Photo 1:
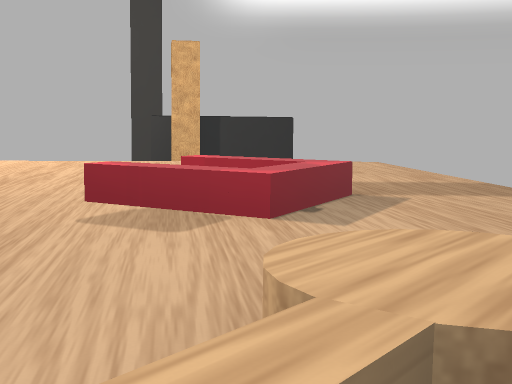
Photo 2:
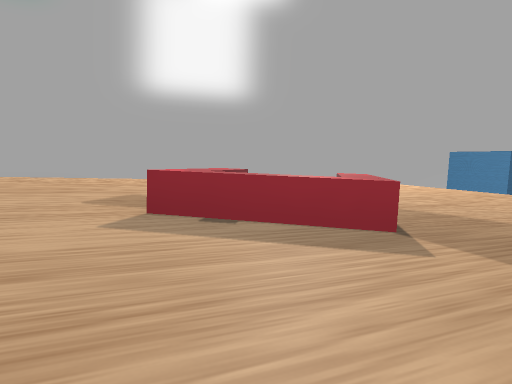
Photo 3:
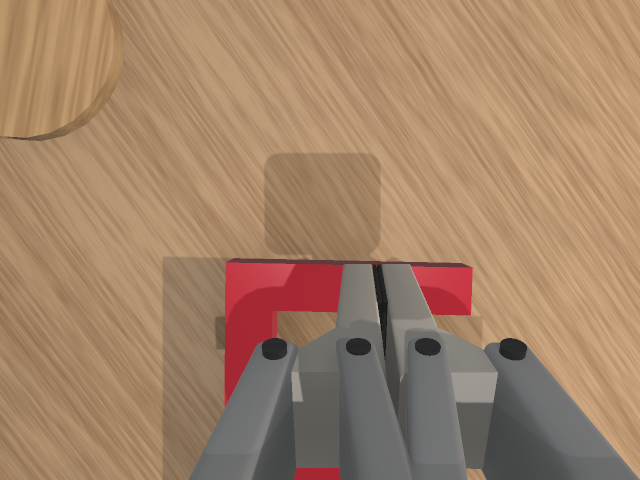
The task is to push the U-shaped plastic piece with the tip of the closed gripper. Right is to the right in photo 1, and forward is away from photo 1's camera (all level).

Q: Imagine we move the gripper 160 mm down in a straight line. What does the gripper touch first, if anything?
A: The U-shaped plastic piece
